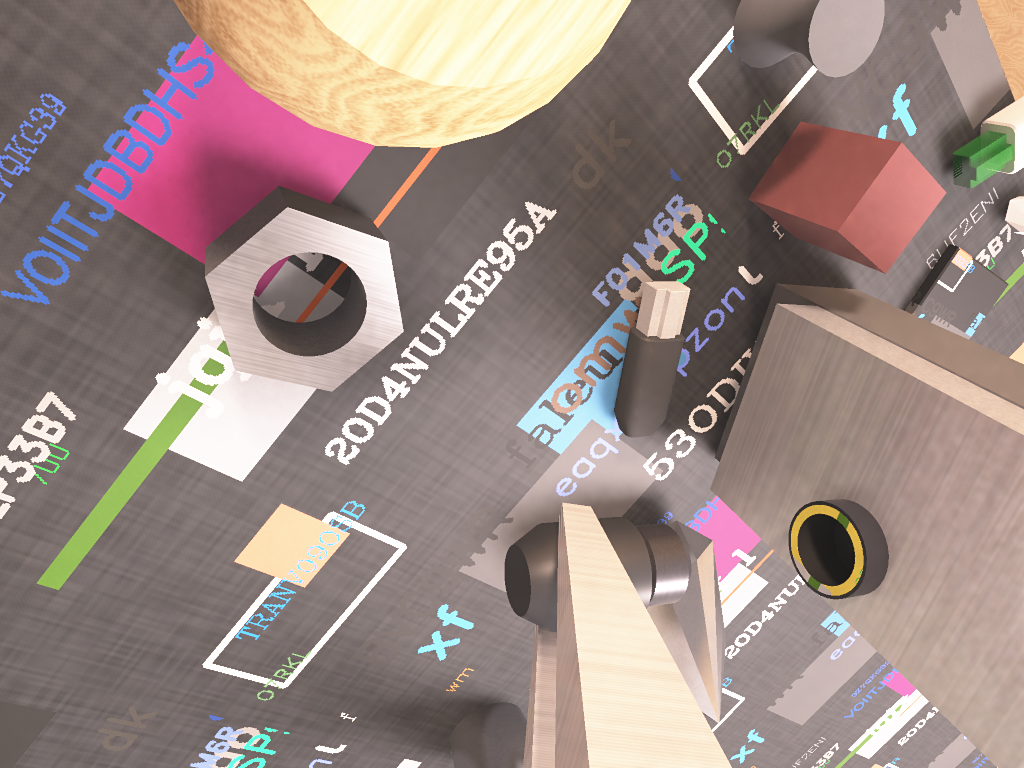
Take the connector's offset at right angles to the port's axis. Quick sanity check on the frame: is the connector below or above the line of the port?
Above

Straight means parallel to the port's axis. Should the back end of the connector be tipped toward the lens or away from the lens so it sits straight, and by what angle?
Toward the lens, 1.7°

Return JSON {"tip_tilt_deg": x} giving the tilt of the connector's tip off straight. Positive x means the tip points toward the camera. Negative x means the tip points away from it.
{"tip_tilt_deg": 1.7}

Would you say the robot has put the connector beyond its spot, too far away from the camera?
Yes
